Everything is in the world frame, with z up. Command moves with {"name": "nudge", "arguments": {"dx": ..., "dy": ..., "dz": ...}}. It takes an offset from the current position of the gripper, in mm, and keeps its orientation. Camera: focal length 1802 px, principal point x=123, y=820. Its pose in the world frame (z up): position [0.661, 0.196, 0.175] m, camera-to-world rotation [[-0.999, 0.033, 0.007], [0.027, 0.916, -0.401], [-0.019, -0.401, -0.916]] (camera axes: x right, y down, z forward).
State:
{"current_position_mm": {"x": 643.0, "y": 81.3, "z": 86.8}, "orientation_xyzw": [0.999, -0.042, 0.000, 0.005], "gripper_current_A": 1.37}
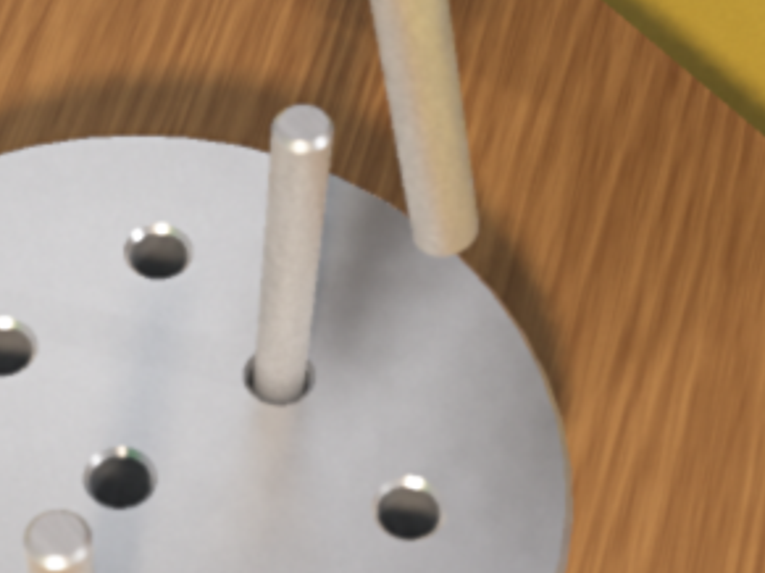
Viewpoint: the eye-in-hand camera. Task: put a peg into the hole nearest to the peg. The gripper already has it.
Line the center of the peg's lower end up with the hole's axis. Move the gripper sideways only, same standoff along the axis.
{"name": "nudge", "arguments": {"dx": -1.4, "dy": 3.2, "dz": 0.0}}
